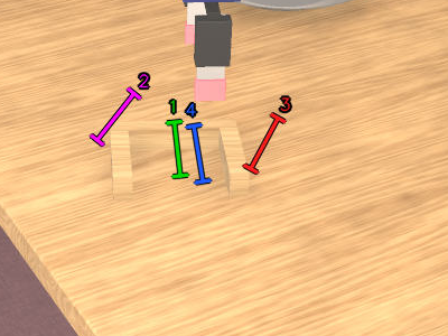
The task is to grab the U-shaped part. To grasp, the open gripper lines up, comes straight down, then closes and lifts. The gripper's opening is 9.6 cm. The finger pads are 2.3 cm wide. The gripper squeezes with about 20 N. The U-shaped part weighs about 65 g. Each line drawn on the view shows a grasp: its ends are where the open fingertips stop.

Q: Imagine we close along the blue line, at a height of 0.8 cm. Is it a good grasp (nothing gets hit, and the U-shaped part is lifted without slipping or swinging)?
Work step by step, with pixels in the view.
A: Open fingertips: (193, 126) and (202, 181)
Way in: clear.
The fingers overlap it by 1.4 cm from their tips.
Width at the pads: 1.9 cm
Once gripped, the pads press on it head-on.
Weight: about 65 g
Center of mass: (175, 150), 3.5 cm horizontally from the middle of where it's gripped
The pads can hold that.
Answer: Yes
